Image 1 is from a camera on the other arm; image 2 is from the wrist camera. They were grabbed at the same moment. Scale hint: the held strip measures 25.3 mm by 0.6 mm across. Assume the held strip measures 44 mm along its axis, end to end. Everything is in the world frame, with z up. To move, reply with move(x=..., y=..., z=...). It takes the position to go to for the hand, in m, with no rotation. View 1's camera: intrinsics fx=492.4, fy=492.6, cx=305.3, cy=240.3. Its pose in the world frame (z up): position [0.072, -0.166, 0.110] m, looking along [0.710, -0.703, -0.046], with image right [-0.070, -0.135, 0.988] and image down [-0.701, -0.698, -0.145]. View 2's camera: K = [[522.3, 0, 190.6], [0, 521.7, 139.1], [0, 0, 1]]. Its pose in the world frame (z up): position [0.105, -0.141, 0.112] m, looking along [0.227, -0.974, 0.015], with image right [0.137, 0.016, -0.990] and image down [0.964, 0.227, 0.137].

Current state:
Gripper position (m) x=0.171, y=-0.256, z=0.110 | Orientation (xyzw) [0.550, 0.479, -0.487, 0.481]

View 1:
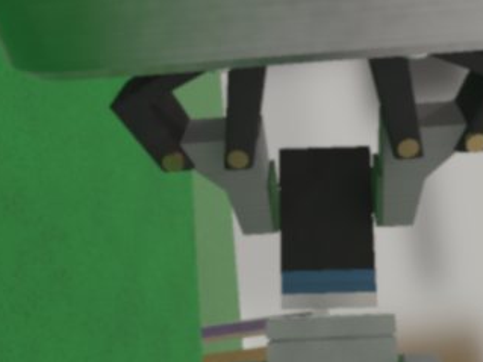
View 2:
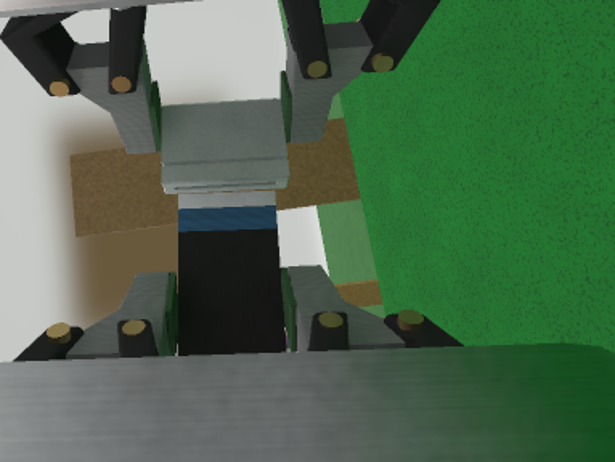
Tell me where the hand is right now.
x=0.171, y=-0.256, z=0.110
